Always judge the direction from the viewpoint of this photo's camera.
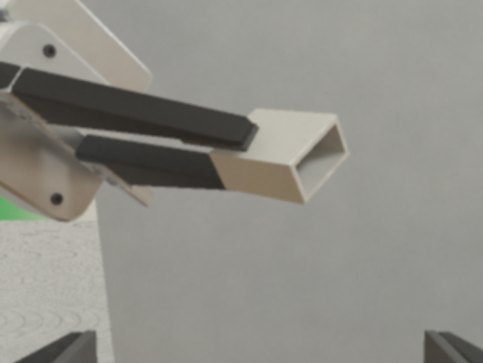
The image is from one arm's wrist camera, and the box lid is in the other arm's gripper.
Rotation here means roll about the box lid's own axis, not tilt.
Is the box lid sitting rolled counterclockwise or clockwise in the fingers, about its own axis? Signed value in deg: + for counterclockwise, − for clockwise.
-20
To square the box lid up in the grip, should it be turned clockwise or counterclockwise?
Counterclockwise
